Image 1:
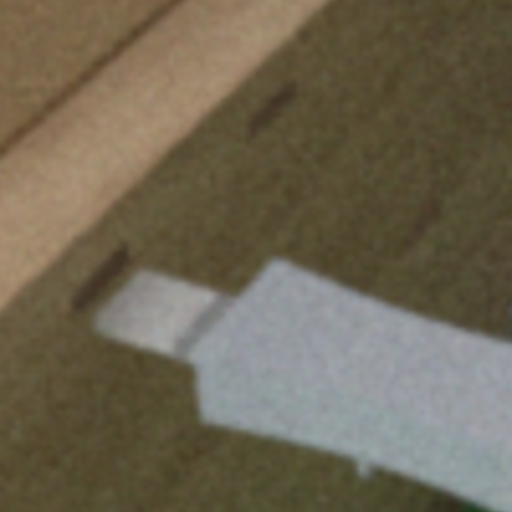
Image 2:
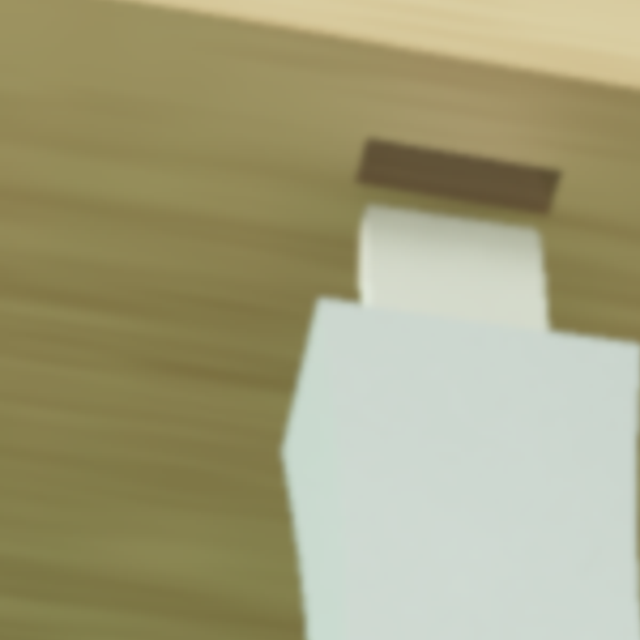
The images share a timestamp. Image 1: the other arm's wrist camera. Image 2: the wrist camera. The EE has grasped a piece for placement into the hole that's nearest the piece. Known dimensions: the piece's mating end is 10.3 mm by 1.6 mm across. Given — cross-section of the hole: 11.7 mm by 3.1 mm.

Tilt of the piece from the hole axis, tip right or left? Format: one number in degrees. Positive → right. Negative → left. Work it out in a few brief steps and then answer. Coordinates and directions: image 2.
Tip at x=449, y=228
30 mm back along its center line: x=467, y=569
If it were straight, that would be at x=482, y=555
The difference has a component of 15.6 px left
At about 19.49 px/mm, that's 15.6 / 19.49 = 0.8 mm
Its back end leans asin(0.8 / 30) = 2° that way, so its tip points right
Answer: 2
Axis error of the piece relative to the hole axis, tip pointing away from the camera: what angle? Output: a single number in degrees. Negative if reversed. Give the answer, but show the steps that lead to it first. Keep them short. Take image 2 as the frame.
Tip at x=449, y=228
30 mm back along its center line: x=467, y=569
If it were straight, that would be at x=482, y=555
The difference has a component of 11.7 px away from the camera
At about 15.05 px/mm, that's 11.7 / 15.05 = 0.8 mm
Its back end leans asin(0.8 / 30) = 2° that way, so its tip points towards the camera
Answer: -2
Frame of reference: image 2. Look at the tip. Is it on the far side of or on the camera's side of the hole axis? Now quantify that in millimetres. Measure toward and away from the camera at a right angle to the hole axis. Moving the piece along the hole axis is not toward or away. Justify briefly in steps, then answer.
Image 2: tip at x=449, y=228, hole at x=458, y=176
Image 1: tip at x=117, y=299, hole at x=100, y=278
Let g be the gap along the axis, d the offset away from image 2's camera, and s the offset to the right in image 2
s ≈ -0.8 mm
In image 2 it looks 2.8 mm out along the axis: 0.54 g + 0.84 d = 2.8
In image 1 it looks 2.4 mm out along the axis: 0.86 g + 0.44 d + 0.24 s = 2.4
Solving: g = 1.9 mm, d = 2.1 mm
Answer: far side, 2.1 mm
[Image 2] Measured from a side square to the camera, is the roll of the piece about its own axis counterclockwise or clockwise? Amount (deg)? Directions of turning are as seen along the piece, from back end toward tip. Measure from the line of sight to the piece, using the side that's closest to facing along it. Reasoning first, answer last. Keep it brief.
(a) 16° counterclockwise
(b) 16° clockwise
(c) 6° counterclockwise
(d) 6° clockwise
Across its tip, its midline runs from x=367, y=216 to x=531, y=240
Square to the camera, that would run from x=365, y=235 to x=533, y=221
So it's rolled about 16° clockwise
Answer: b
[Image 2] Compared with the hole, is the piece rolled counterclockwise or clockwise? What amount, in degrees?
counterclockwise, 2°
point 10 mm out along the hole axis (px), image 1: x=177, y=300
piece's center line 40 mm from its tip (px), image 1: x=433, y=401
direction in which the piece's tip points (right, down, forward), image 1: [-0.91, -0.30, 0.30]
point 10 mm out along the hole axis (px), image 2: x=468, y=275
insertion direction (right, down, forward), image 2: [0.02, -0.74, 0.68]
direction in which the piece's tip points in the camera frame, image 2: [0.04, -0.76, 0.65]
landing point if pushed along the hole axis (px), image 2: x=447, y=210
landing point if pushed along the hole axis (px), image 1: x=103, y=295
